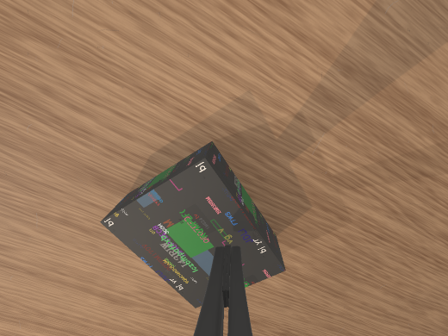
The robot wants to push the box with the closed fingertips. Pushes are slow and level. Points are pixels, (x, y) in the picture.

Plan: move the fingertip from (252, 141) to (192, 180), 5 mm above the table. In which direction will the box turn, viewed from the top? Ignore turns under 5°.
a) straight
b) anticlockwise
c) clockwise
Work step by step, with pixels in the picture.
In the picture, it goes mostly left.
The center of mass is at (203, 230). Projected to the push's height, it's at (205, 219).
The push's line passes above the center of mass.
Pushing left, above the center of mass, turns it counterclockwise.
Answer: b
